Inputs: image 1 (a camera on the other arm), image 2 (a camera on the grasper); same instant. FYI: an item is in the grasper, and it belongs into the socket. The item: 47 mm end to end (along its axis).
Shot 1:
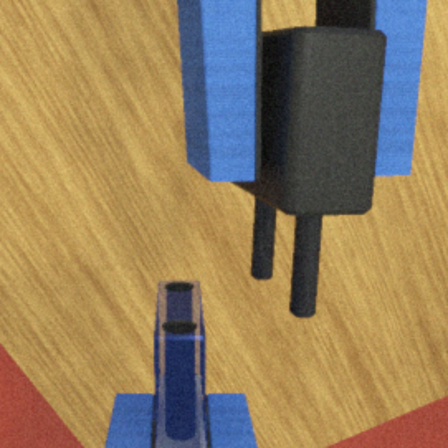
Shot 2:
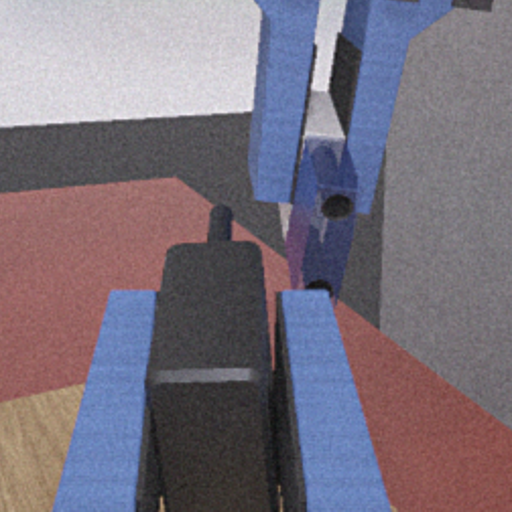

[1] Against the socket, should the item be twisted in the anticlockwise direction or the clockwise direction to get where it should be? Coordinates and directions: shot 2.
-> clockwise
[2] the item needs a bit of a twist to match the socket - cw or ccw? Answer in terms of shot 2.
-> cw
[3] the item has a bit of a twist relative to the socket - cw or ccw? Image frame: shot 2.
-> ccw
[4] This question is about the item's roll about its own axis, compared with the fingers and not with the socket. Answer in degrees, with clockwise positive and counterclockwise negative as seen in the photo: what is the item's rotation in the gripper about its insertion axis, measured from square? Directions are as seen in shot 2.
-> -5°
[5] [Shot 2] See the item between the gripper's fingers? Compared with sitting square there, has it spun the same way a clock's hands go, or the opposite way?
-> It has spun the opposite way to a clock's hands, by 5°.
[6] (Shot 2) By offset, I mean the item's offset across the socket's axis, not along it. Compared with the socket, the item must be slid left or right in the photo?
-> Right
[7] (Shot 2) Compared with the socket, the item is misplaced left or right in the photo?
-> Left
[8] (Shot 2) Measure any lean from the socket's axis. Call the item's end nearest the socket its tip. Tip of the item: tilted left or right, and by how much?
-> Right by 3°
